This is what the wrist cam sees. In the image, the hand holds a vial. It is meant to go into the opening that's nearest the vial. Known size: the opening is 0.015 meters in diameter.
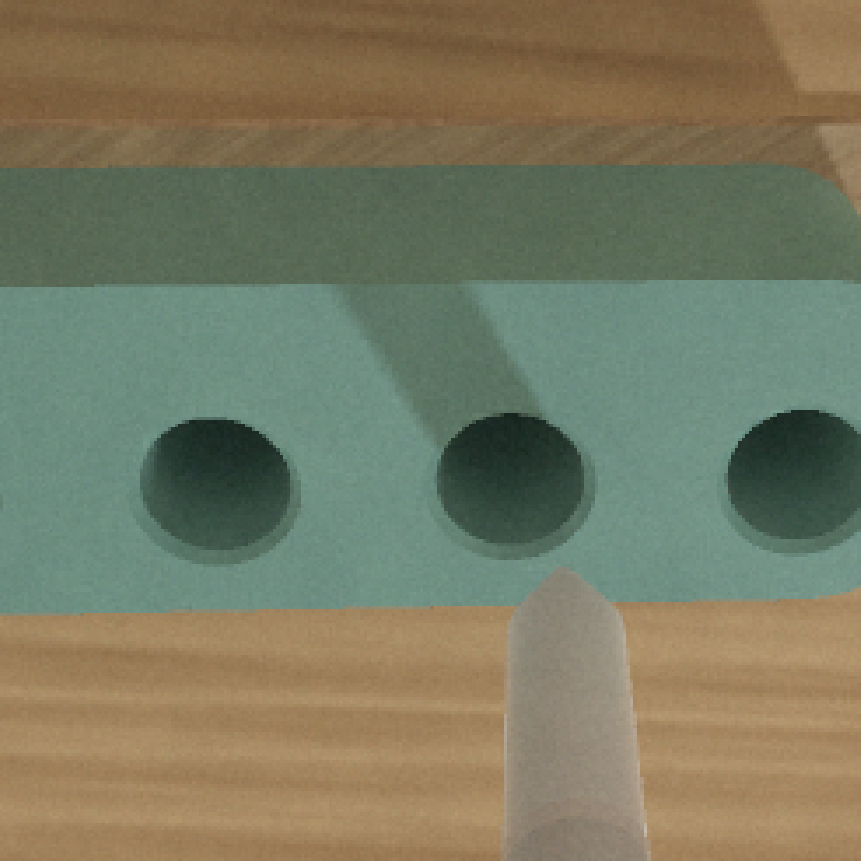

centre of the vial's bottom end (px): (563, 578)
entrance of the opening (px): (510, 485)
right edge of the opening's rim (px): (585, 483)
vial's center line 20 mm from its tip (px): (569, 705)
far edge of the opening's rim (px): (512, 550)
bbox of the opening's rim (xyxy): [436, 419, 584, 550]
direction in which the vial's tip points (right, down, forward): [-0.05, -0.34, 0.94]
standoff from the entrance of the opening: 6 mm
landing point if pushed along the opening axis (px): (561, 545)
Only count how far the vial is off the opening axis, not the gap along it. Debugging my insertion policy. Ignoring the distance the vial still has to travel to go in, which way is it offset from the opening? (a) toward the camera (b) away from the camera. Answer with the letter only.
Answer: b
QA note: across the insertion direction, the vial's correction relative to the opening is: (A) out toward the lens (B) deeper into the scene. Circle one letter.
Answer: A
